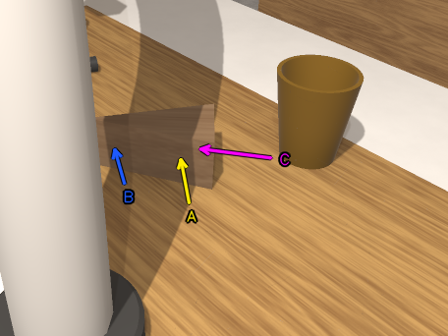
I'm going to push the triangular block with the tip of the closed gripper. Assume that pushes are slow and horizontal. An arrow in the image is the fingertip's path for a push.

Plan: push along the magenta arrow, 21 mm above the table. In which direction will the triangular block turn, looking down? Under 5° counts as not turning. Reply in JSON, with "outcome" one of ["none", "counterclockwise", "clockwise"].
{"outcome": "none"}

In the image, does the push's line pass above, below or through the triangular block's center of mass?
Through it

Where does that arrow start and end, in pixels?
From (270, 157) to (201, 149)
